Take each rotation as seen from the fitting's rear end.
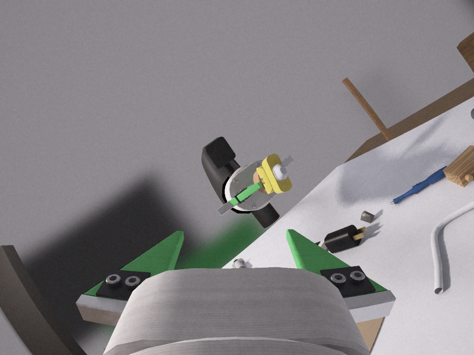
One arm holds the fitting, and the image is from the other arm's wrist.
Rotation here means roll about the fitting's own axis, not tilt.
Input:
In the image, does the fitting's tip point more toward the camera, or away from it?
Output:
toward

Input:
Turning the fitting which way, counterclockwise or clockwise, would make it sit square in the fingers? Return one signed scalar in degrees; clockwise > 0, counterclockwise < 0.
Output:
11.9
